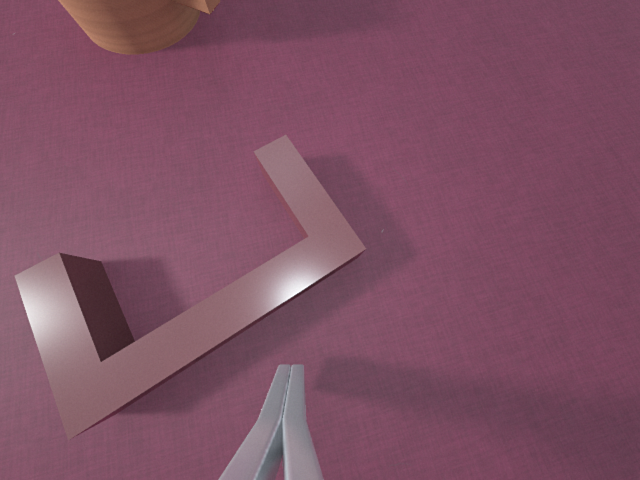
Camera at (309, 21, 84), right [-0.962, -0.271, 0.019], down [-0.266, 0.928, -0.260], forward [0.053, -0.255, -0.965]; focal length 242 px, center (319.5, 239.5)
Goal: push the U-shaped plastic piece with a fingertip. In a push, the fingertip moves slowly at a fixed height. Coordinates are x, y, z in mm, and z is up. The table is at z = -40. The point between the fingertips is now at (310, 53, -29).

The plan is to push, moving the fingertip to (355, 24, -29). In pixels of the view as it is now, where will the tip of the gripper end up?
(215, 283)

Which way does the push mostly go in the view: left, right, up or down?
up

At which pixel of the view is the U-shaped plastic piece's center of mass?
(215, 284)

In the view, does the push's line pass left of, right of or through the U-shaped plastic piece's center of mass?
Through it

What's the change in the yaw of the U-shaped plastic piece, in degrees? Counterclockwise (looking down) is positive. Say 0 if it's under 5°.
0
